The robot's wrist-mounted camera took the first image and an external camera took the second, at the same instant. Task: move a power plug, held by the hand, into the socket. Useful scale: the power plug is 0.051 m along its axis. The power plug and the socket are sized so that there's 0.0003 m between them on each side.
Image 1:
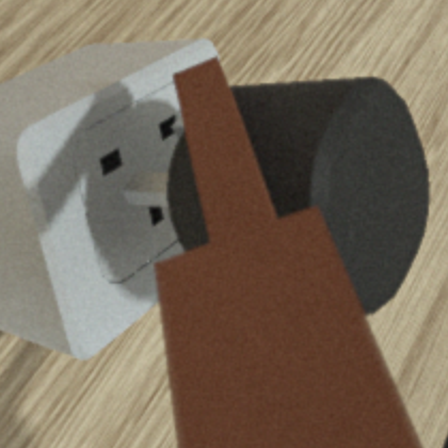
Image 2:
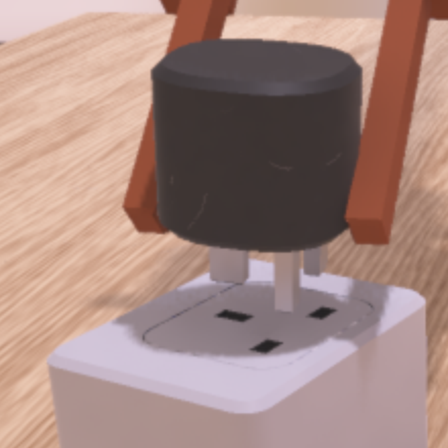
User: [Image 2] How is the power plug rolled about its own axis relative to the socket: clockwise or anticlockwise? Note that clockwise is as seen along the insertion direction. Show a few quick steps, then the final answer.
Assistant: Across its tip, its midline runs from (212, 278) to (310, 290)
Matched to the socket, that would run from (220, 273) to (303, 295)
So it's rolled about 18° anticlockwise
Answer: anticlockwise
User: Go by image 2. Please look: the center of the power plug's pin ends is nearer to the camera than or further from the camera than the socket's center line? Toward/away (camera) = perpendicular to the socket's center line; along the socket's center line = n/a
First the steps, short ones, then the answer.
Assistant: Image 2: tip at (261, 284), socket at (260, 321)
Image 1: tip at (173, 185), socket at (148, 180)
Let g be the gap along the axis, d the offset away from image 2's camera, and s the offset to the right in image 2
s ≈ 0.8 mm
In image 2 it looks 8.4 mm out along the axis: 0.93 g + 0.38 d = 8.4
In image 1 it looks 0.6 mm across the axis (down is positive): 0.91 d - 0.41 s = 0.6
Solving: g = 8.6 mm, d = 1.0 mm
Answer: further
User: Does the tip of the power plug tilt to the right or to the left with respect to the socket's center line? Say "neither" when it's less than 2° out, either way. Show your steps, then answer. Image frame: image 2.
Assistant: Tip at (261, 284)
50 mm back along its center line: (258, 62)
If it were straight, that would be at (245, 60)
The difference has a component of 12.4 px to the right
At about 4.81 px/mm, that's 12.4 / 4.81 = 2.6 mm
Its tail end leans asin(2.6 / 50) = 3° that way, so its tip points to the left
Answer: left
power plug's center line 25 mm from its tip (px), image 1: (265, 190)
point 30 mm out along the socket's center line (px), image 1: (255, 192)
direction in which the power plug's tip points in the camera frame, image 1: [-0.68, -0.03, 0.74]
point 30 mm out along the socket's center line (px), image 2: (251, 194)
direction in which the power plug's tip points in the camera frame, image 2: [-0.04, 0.89, 0.45]
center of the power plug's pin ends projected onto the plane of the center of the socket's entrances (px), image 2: (263, 319)
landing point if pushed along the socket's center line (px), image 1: (145, 182)
